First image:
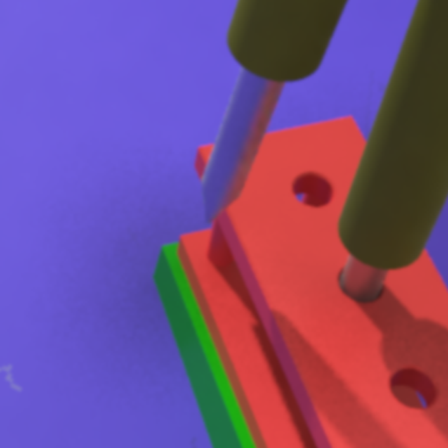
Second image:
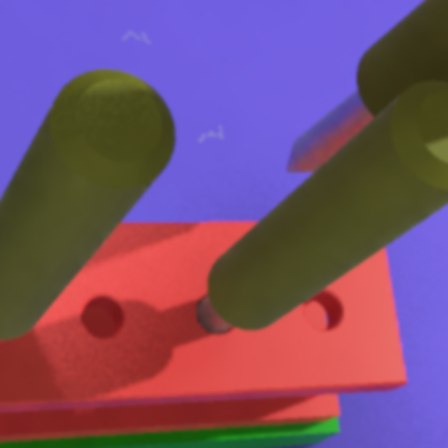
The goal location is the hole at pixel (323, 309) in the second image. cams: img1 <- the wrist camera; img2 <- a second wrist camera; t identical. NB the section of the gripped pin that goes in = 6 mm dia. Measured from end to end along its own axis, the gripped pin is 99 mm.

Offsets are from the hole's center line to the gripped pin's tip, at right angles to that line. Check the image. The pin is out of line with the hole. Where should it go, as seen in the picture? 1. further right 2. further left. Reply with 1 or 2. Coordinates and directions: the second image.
1
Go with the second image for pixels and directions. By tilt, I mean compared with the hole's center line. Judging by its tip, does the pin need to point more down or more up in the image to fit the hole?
down
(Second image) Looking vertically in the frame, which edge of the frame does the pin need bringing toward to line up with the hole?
The bottom edge
